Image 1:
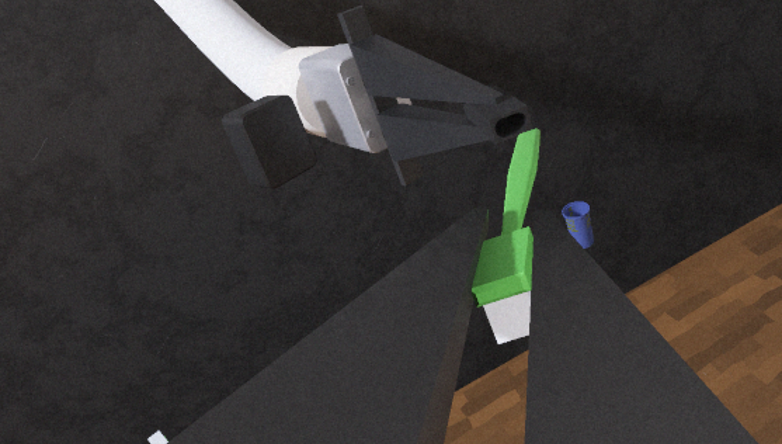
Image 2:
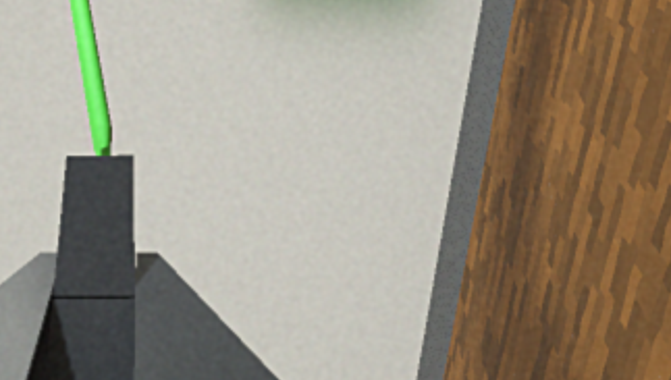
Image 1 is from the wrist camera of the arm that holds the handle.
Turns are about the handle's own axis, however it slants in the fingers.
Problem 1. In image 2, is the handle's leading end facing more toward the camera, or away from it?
toward

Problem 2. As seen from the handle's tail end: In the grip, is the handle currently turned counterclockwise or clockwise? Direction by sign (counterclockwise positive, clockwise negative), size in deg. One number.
20.6
